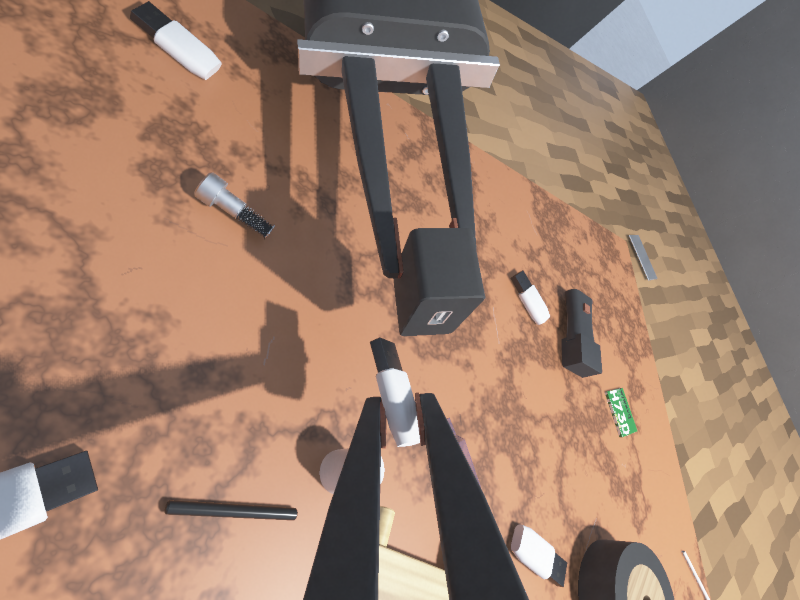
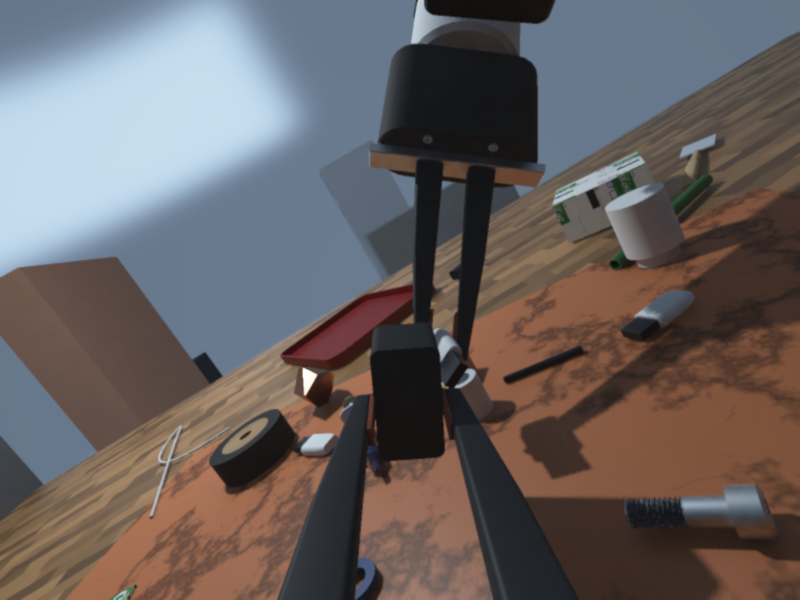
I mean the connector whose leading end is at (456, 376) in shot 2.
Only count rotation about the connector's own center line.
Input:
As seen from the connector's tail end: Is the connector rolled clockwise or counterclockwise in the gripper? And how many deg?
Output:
25° counterclockwise
